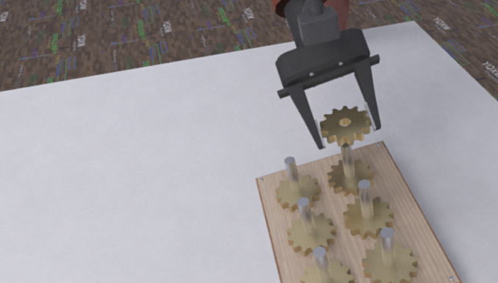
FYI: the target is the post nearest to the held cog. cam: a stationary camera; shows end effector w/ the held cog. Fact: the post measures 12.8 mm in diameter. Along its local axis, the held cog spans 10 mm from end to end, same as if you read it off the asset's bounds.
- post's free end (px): (345, 143)
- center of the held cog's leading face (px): (345, 128)
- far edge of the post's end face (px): (344, 140)
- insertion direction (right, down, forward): [0.23, 0.68, 0.70]
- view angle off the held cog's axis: 49°
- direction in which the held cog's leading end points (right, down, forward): [0.23, 0.68, 0.70]
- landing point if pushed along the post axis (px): (347, 143)
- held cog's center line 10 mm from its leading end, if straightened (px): (344, 122)
